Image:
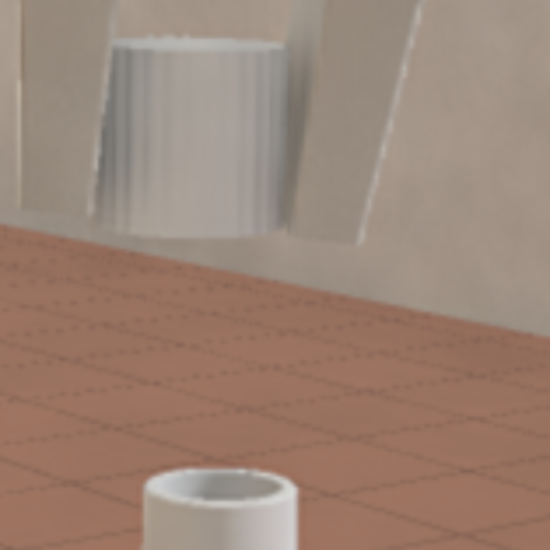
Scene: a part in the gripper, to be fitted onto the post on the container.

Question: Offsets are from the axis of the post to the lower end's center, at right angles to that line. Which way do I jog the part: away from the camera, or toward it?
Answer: toward

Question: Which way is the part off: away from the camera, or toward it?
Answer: away

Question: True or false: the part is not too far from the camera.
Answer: False

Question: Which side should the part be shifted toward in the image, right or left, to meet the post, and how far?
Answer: Right, 3 mm

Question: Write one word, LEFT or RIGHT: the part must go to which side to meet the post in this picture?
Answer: RIGHT
